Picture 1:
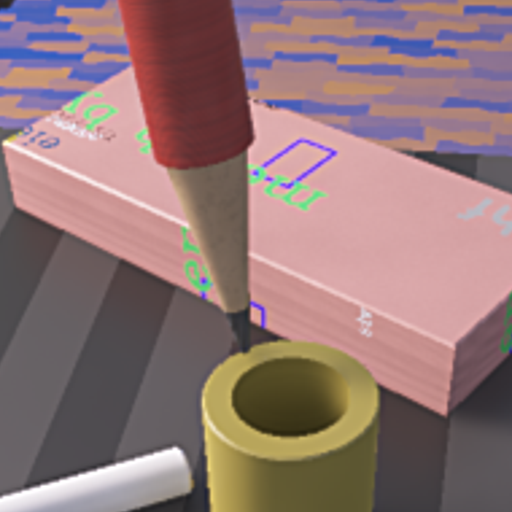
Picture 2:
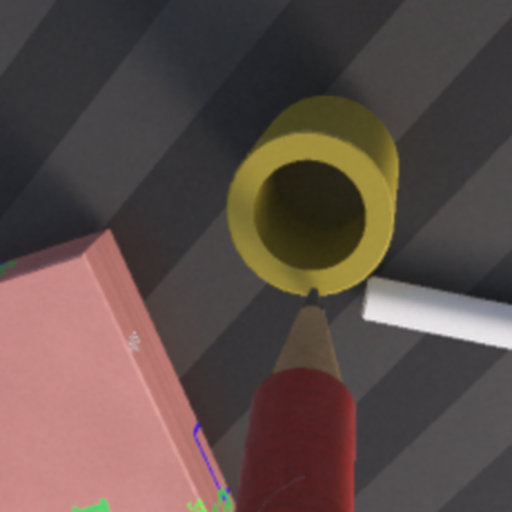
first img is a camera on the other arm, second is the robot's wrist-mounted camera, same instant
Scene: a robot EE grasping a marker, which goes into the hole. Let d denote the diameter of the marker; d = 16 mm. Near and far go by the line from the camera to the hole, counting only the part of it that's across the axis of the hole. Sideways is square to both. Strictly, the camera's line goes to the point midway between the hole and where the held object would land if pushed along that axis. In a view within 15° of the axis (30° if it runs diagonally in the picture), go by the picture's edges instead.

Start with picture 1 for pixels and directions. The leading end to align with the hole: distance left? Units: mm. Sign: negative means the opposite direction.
-7.6
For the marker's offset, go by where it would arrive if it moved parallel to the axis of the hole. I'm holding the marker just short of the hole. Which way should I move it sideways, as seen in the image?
Right.
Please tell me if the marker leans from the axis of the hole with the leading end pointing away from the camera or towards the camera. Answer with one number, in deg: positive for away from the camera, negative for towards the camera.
-8
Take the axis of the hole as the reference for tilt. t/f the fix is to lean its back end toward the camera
true
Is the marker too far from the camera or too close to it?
Too far from the camera, by 11.7 mm.
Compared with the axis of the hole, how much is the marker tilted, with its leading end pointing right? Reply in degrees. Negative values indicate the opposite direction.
8
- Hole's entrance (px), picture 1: (290, 396)
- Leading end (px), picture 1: (245, 351)
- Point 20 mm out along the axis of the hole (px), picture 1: (290, 299)
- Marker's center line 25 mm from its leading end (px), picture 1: (218, 219)
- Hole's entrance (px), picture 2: (309, 216)
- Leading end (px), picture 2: (314, 291)
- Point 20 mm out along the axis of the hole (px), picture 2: (297, 248)
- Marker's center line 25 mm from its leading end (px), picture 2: (307, 366)
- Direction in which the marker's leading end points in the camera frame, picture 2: [-0.04, -0.58, 0.81]
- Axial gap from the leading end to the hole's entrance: 0.3 mm
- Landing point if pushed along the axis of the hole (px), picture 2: (314, 290)
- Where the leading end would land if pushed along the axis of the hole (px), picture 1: (245, 352)
